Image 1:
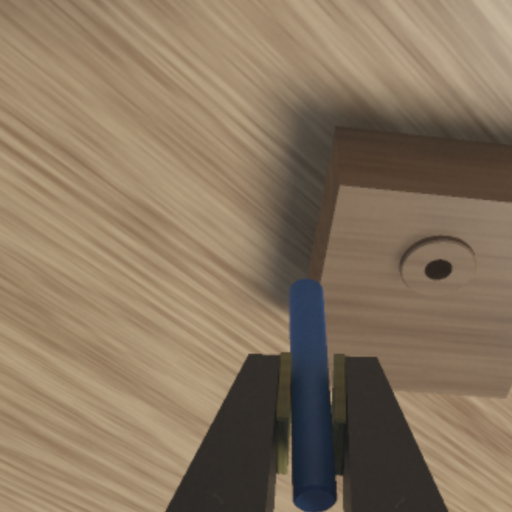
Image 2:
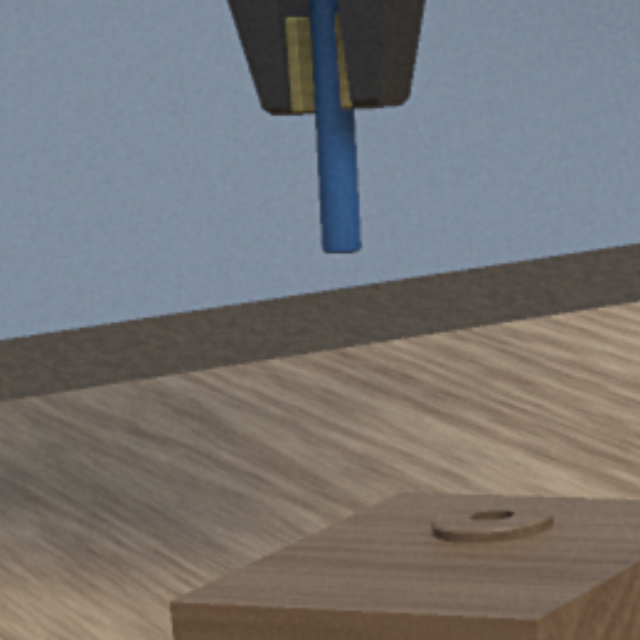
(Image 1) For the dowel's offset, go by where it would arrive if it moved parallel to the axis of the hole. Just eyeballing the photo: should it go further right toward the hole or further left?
It should go further right.
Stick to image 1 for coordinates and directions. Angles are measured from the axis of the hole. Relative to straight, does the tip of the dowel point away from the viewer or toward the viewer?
away
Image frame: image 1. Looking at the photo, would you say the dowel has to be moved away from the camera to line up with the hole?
Yes
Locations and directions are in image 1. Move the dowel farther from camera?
Yes
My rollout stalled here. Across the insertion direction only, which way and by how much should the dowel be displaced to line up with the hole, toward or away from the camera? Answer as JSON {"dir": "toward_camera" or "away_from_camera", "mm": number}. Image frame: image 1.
{"dir": "away_from_camera", "mm": 31}
